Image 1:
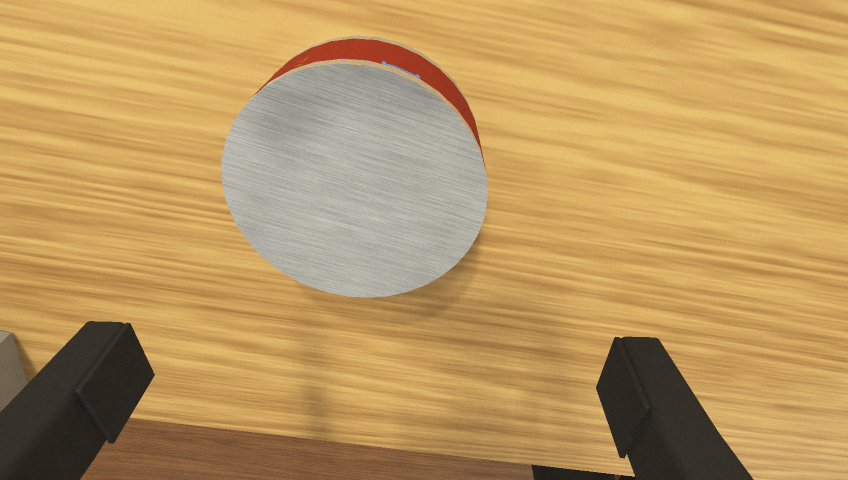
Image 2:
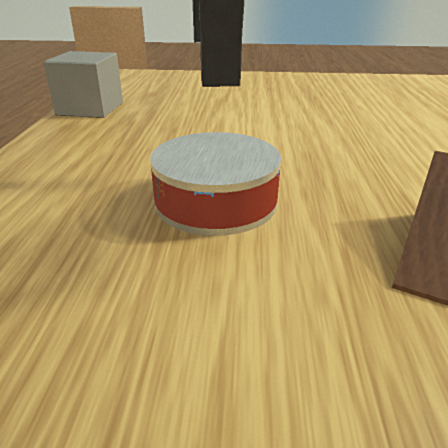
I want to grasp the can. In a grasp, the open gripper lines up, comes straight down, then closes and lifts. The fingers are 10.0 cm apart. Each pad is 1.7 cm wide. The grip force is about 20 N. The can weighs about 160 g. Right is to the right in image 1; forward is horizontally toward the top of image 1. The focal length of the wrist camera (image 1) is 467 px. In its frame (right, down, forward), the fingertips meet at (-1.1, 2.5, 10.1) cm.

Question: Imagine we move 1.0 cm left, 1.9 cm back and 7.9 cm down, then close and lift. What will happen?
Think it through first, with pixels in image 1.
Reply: Open fingertips: (239, 223) and (503, 230)
Their height above the table: 1.9 cm
Way in: clear.
The fingers overlap it by 1.6 cm from their tips.
Width at the pads: 7.9 cm
Once gripped, the pads press on it about 20° from head-on.
Weight: about 160 g
Center of mass: (362, 174), 2.2 cm horizontally from the middle of where it's gripped
The pads can hold that.
Answer: It's held firmly, and lifts cleanly.

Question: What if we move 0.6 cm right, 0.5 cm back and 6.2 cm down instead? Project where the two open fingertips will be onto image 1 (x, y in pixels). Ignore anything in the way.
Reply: (262, 217) and (563, 226)

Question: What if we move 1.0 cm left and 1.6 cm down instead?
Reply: (138, 298) and (545, 310)
